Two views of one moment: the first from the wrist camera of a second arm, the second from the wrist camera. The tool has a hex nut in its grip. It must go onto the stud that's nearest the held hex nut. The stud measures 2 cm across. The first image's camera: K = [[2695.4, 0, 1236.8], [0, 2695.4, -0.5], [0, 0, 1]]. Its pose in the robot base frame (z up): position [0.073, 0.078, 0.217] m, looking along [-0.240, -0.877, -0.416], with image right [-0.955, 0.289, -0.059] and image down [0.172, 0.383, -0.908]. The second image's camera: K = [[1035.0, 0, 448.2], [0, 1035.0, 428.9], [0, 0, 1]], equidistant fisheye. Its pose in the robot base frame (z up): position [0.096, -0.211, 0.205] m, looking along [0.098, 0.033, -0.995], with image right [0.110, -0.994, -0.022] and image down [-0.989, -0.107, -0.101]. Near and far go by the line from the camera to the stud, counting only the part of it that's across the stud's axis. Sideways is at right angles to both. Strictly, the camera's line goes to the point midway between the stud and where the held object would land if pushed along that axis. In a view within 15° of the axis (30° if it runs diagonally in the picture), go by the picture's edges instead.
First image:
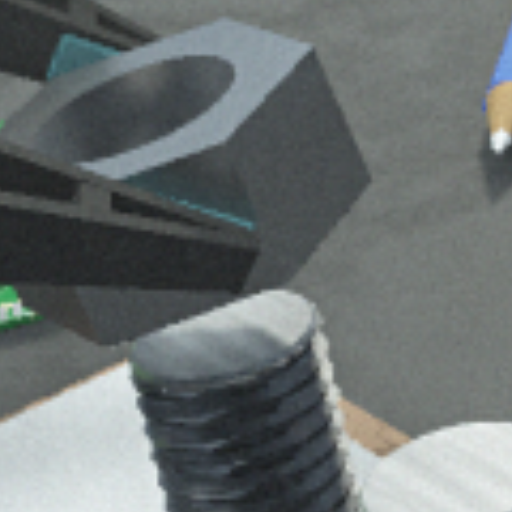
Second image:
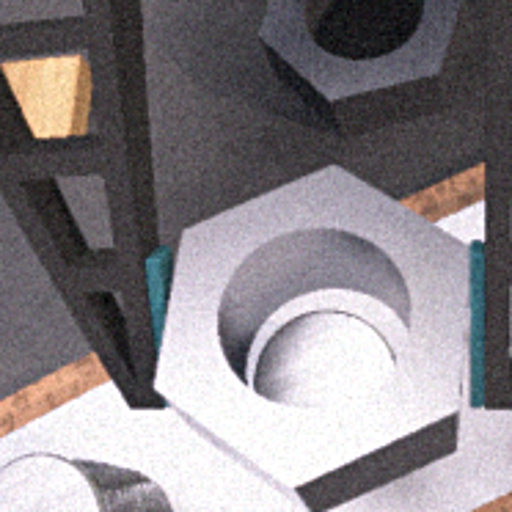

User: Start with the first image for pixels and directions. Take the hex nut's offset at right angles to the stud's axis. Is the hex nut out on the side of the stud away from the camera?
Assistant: Yes

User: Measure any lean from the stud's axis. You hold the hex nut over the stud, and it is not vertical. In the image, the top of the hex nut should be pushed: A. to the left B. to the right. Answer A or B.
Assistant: B
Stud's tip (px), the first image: [222, 332]
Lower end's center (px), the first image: [200, 244]
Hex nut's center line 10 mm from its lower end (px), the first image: [162, 165]
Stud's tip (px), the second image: [324, 380]
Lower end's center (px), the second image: [331, 368]
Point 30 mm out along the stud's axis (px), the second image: [283, 337]
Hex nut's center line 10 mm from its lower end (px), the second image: [321, 339]
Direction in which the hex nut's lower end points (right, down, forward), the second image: [0.00, 0.27, 0.96]
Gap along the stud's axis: 9.6 mm
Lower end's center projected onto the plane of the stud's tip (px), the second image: [340, 380]
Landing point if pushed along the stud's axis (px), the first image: [220, 323]

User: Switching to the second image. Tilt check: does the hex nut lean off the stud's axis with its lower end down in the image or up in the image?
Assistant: Down

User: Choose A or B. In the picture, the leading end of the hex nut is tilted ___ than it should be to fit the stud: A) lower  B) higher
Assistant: A

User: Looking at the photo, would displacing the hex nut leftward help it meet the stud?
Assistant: Yes

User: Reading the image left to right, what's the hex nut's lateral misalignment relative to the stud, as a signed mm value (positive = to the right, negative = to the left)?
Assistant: +2.1 mm
